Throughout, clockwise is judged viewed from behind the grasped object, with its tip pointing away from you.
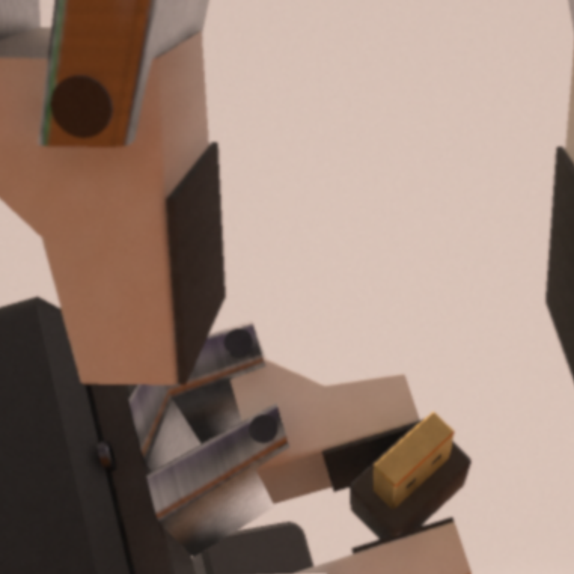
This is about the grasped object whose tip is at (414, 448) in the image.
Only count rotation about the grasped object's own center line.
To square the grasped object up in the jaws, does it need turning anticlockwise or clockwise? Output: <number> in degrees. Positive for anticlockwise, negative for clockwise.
27
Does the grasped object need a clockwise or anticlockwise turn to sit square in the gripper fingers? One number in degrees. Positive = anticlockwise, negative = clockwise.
27
